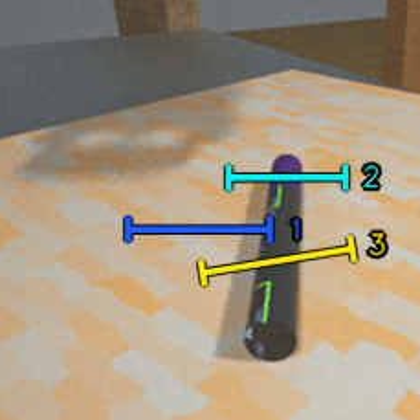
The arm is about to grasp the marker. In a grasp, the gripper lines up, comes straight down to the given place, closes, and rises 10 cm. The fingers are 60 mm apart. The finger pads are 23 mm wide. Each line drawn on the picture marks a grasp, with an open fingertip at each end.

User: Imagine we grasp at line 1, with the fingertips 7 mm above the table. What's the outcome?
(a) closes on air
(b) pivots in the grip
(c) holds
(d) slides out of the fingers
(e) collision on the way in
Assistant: e
